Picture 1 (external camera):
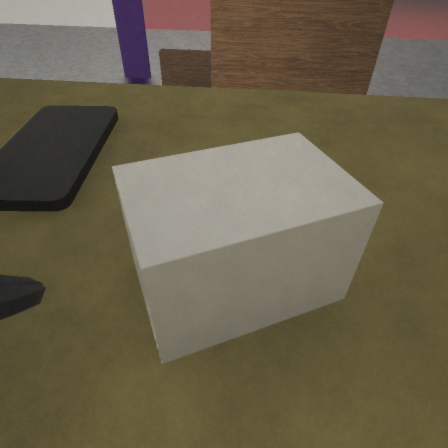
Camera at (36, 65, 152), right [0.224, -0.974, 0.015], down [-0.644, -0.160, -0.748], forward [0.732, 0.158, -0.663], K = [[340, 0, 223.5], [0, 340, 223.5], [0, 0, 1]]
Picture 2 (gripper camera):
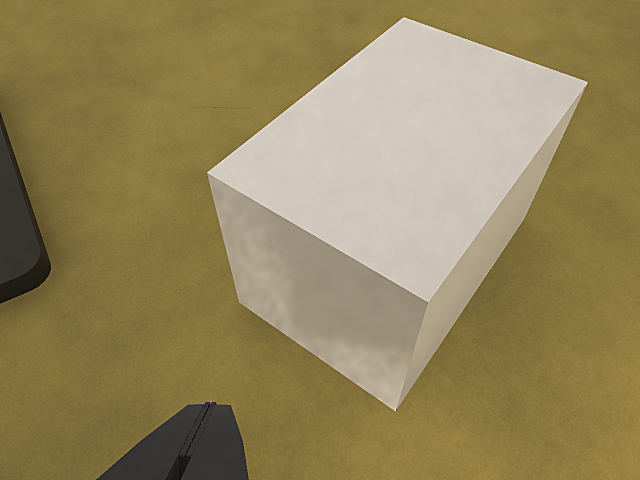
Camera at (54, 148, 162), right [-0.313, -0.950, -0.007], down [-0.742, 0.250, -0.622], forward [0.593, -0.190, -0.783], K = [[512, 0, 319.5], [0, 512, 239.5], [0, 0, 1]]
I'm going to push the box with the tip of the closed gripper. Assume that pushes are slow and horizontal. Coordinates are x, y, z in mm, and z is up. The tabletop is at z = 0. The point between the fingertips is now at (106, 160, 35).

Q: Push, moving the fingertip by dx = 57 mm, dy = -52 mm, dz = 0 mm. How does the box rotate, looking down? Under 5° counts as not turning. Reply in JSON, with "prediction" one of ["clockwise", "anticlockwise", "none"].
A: {"prediction": "clockwise"}
